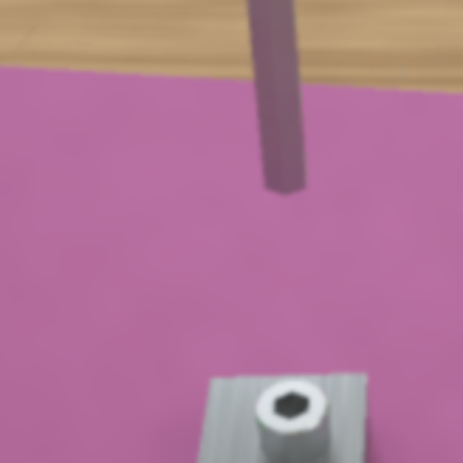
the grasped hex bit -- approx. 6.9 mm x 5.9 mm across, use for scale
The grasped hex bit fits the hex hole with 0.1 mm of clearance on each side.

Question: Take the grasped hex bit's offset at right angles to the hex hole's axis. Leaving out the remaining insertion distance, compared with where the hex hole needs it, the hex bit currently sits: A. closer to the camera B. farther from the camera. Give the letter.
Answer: A
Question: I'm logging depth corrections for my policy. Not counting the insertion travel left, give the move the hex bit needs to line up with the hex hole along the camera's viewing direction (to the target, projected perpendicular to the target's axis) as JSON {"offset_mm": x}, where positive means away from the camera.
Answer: {"offset_mm": 1}
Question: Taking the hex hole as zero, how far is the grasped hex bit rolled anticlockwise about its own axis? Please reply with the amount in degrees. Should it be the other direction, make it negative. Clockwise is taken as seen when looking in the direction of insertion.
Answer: 1
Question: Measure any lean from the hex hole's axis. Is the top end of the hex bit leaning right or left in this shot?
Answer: Right.
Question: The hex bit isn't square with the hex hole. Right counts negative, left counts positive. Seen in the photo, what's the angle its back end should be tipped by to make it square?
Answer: 2°
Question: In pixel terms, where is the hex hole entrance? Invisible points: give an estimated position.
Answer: [291, 405]
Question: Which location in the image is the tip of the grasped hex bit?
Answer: [286, 183]
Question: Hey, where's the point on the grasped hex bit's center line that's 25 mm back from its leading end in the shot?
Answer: [273, 35]
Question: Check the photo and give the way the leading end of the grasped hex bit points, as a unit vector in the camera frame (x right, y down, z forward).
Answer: [-0.03, 0.75, 0.66]
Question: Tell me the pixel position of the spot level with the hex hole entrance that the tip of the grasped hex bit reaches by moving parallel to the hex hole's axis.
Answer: [314, 408]
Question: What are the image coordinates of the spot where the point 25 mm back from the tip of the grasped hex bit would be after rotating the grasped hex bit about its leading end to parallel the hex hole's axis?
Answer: [267, 34]
